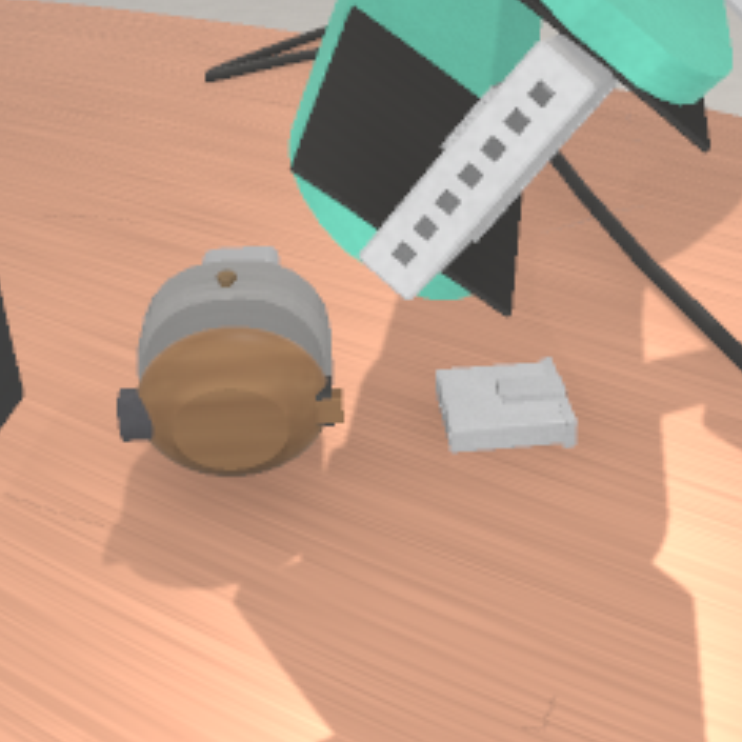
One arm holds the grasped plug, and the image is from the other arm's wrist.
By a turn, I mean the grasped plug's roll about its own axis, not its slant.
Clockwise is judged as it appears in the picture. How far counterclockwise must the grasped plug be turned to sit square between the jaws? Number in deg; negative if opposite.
-6
